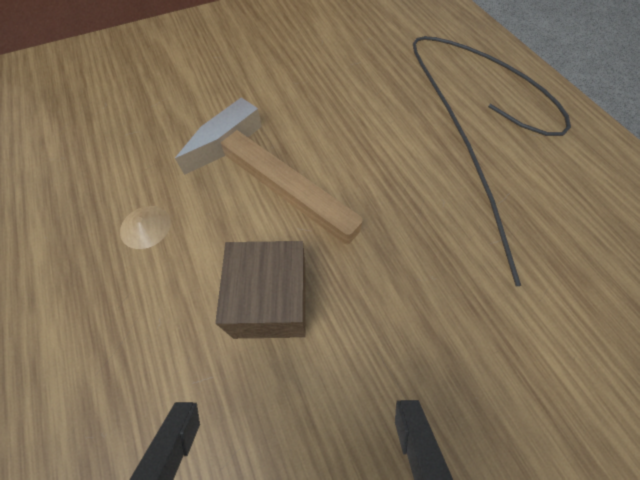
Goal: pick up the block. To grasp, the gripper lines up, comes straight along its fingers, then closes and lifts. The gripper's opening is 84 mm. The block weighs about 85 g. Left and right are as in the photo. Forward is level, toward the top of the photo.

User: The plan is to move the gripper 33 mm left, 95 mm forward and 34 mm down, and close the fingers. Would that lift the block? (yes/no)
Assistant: no

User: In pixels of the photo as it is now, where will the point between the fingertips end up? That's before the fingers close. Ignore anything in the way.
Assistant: (254, 248)

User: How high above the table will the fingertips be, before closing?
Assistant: 57 mm

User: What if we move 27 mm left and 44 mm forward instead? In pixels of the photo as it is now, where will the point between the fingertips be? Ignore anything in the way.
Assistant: (245, 310)

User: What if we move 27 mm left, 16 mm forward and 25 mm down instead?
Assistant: (248, 377)

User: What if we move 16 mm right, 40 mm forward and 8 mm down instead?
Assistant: (332, 322)
